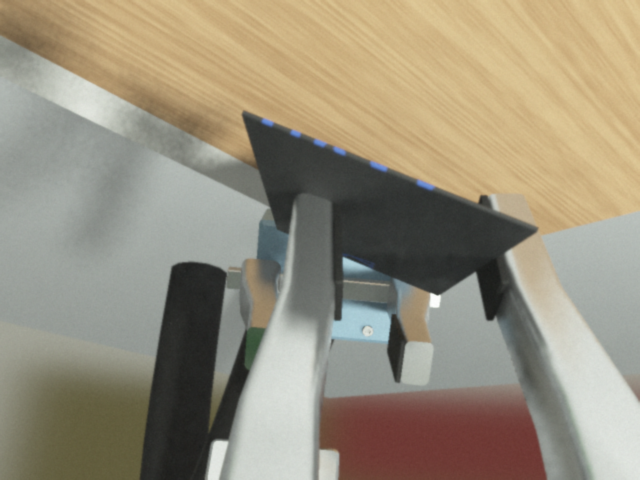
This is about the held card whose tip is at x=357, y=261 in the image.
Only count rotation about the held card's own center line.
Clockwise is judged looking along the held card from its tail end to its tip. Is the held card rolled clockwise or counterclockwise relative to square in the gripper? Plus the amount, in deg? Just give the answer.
Clockwise, 22.9°

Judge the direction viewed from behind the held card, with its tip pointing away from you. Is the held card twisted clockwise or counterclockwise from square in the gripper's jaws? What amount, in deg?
Clockwise, 22.9°
